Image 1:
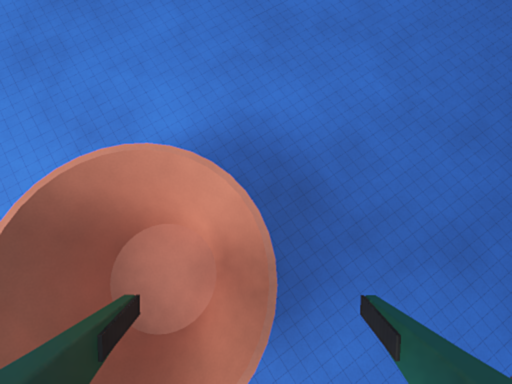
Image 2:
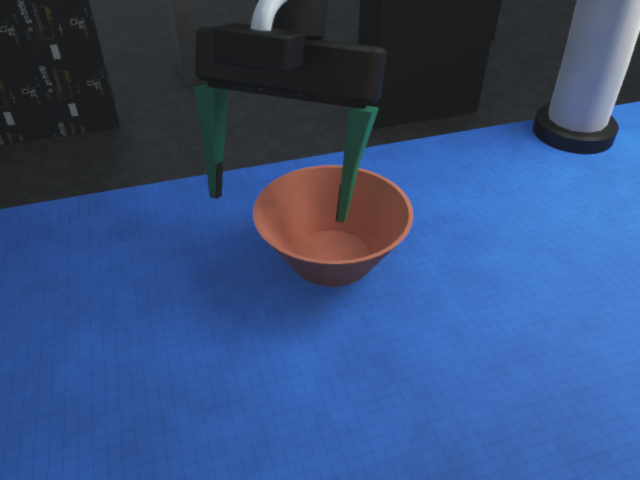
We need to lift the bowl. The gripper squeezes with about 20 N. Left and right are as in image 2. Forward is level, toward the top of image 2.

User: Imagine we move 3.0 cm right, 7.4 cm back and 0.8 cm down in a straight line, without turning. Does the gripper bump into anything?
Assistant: Yes
